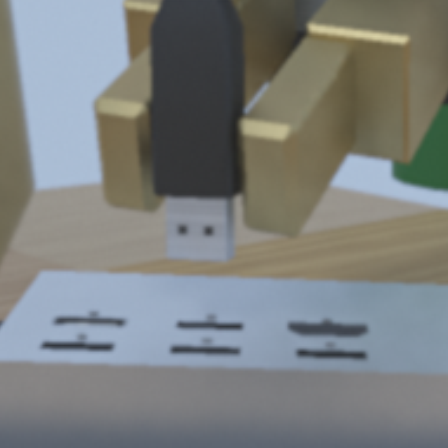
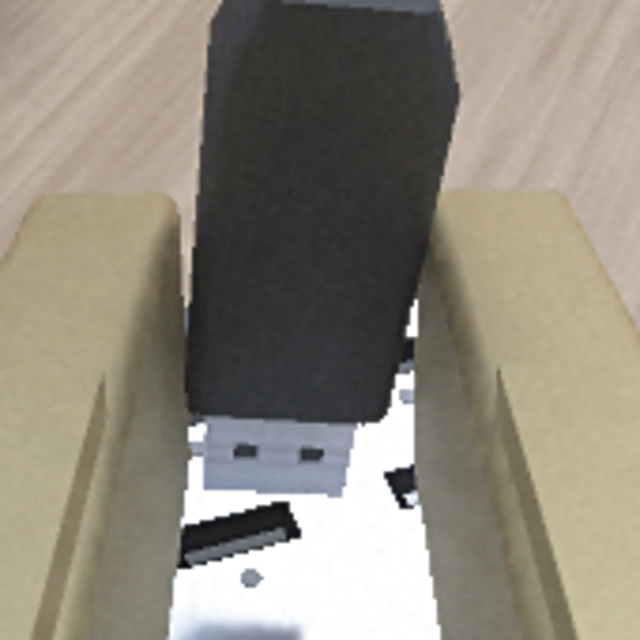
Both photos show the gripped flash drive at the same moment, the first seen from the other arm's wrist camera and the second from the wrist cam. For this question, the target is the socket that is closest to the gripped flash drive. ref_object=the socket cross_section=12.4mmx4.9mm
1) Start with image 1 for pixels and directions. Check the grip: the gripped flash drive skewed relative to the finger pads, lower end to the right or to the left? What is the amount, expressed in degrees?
6° right

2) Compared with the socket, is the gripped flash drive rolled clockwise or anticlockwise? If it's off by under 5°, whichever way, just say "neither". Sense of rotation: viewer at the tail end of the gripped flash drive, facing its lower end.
Clockwise

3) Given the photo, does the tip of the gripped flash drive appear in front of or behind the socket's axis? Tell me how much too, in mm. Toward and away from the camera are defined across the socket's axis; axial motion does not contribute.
3.2 mm behind

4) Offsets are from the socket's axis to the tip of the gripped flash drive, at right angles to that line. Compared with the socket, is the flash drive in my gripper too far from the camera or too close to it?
It's too far from the camera.
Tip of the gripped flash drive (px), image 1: [200, 257]
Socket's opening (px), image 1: [209, 325]
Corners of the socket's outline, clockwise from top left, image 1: [177, 321], [243, 323], [243, 330], [175, 328]
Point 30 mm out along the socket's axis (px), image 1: [217, 165]
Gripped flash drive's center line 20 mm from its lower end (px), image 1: [199, 151]
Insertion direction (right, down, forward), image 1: [-0.06, 0.99, 0.09]
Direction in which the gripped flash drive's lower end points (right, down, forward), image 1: [0.00, 1.00, 0.10]
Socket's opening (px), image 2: [233, 534]
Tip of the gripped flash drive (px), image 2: [272, 474]
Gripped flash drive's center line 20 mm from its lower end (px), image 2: [296, 309]
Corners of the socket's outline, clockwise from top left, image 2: [161, 530], [287, 498], [304, 537], [176, 572]
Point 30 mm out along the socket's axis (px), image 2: [237, 309]
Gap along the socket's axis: 12.0 mm
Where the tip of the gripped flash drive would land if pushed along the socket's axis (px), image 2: [268, 554]
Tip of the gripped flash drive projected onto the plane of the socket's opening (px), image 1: [198, 320]

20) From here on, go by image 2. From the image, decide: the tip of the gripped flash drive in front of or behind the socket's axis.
In front

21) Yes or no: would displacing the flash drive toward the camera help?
No
